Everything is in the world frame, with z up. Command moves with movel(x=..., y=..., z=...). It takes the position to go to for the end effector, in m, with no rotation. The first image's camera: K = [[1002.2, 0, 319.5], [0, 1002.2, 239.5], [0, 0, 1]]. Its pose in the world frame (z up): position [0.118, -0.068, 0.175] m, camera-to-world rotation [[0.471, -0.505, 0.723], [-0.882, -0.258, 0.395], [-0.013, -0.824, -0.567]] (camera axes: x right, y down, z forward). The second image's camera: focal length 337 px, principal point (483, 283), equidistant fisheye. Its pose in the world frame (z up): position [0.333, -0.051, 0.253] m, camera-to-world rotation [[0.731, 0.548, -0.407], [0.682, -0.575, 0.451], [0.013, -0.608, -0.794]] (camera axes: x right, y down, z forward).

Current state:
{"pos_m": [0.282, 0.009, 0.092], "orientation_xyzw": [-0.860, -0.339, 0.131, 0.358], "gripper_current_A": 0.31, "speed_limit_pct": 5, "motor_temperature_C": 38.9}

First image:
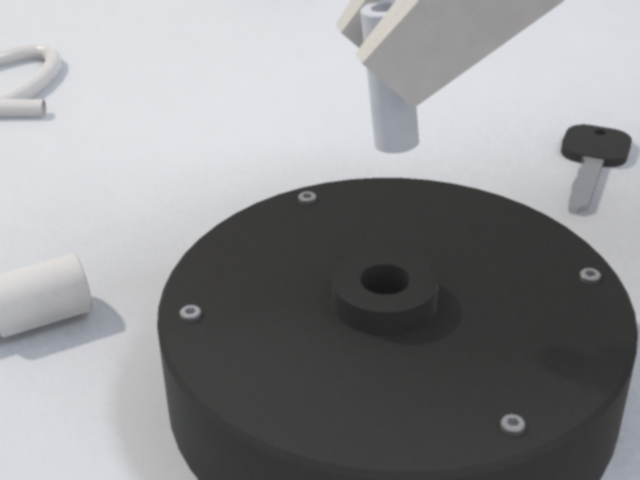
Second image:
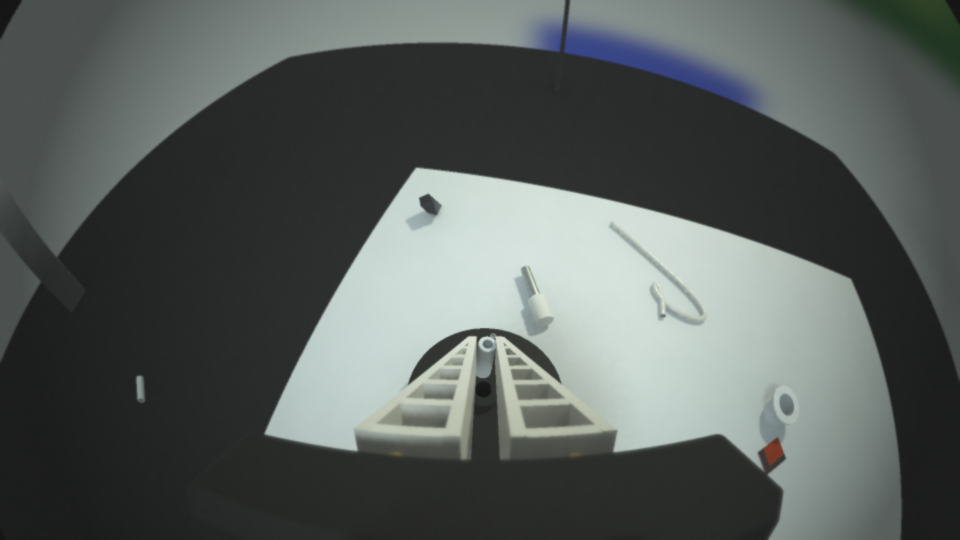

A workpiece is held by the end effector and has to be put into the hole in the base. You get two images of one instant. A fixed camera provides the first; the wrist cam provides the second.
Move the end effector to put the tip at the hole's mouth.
movel(x=0.282, y=0.011, z=0.057)
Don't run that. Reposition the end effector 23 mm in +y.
movel(x=0.282, y=0.032, z=0.092)
